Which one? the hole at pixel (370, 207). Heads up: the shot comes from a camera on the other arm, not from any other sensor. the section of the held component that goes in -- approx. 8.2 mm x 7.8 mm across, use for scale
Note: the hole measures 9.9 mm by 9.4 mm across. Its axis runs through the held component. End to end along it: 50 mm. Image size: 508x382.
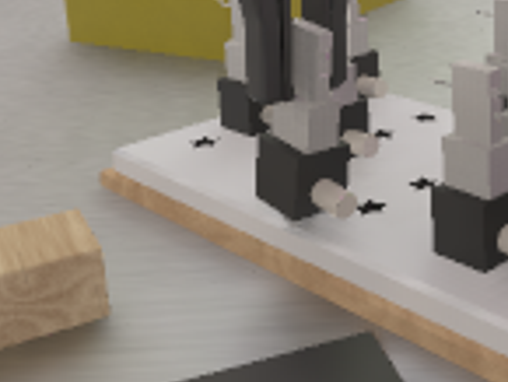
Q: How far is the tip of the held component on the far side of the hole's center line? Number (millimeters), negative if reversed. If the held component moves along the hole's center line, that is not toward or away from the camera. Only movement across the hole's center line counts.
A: -7
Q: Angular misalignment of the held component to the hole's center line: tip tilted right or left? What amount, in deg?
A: Left, 7°
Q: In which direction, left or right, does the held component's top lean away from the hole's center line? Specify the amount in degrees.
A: Right, 7°
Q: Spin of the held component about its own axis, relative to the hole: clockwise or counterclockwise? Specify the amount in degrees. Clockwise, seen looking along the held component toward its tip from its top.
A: Unclear from this view: somewhere between 33° clockwise and 15° counterclockwise. I'd look again from closer, or from another side.
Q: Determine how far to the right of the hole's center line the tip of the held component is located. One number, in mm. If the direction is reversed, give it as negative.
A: -18
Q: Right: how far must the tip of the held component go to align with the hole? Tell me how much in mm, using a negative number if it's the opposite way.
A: 18
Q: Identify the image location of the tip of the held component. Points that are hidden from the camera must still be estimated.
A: (299, 222)
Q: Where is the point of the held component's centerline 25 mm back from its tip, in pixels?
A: (305, 127)
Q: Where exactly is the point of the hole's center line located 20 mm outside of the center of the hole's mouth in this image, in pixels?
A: (366, 133)
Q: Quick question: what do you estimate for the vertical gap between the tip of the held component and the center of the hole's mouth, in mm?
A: 1 mm
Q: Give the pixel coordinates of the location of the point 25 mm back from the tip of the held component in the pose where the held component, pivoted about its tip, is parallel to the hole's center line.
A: (291, 125)
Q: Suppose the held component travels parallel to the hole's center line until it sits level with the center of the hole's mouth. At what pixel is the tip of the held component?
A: (299, 226)
